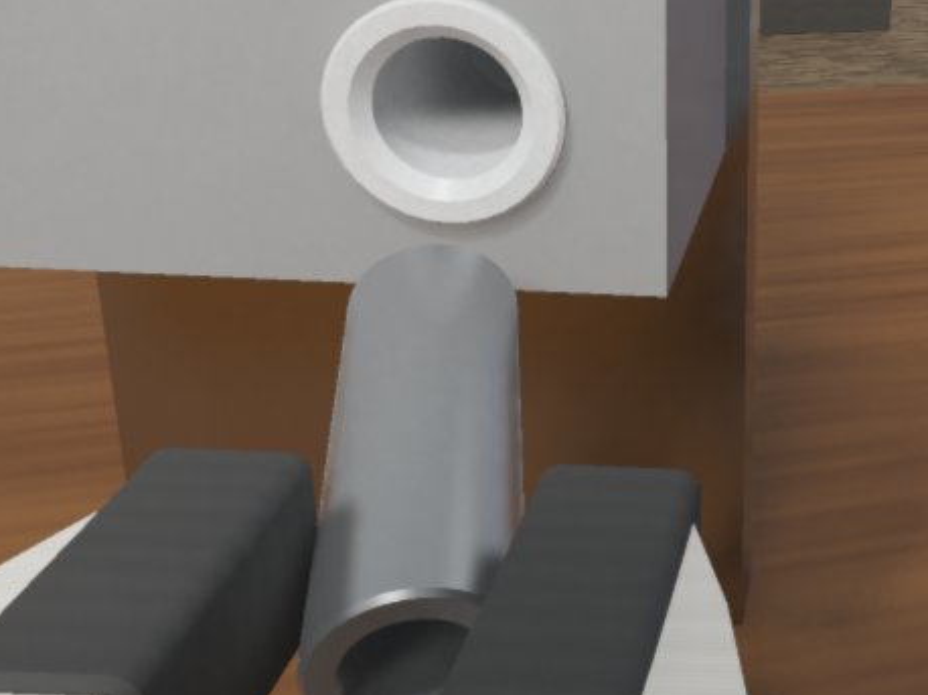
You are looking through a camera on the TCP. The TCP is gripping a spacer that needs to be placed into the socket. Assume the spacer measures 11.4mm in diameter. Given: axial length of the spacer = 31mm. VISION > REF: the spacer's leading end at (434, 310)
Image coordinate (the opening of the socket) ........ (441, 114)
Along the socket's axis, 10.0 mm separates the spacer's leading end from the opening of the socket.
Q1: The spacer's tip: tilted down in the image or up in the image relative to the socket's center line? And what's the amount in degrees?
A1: Up, 11 deg
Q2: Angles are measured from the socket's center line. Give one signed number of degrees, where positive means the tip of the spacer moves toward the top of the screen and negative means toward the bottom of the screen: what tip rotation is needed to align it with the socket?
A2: -11
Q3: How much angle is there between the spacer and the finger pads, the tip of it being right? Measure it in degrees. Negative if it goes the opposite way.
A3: -16
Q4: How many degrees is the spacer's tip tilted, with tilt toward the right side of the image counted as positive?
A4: -16°
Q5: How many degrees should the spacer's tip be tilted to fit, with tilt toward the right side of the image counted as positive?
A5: 16°
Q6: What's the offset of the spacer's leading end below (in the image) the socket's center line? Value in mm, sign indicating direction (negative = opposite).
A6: 11.4
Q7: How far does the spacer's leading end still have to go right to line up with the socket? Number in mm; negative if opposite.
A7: -1.6
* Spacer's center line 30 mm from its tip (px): (415, 654)
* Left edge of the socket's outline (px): (365, 114)
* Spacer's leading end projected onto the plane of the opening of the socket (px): (477, 252)
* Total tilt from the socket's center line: 20 deg
